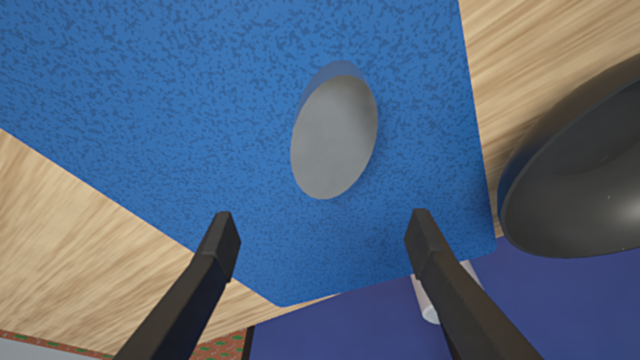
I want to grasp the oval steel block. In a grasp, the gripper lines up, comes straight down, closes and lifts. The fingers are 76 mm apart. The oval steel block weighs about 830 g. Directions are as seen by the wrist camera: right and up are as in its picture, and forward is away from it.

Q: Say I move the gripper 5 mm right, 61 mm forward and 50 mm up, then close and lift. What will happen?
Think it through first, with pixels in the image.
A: Open fingertips: (273, 138) and (383, 136)
Their height above the table: 12 mm
Way in: clear.
The fingers overlap it by 16 mm from their tips.
Width at the pads: 54 mm
Once gripped, the pads press on it head-on.
Weight: about 830 g
Center of mass: (331, 137), 1 mm horizontally from the middle of where it's gripped
The pads can hold that.
Answer: It's held firmly, and lifts cleanly.

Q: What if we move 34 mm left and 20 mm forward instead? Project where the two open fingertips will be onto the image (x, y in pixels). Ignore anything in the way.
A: (185, 220) and (330, 217)

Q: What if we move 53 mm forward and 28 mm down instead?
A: (263, 254) and (379, 252)
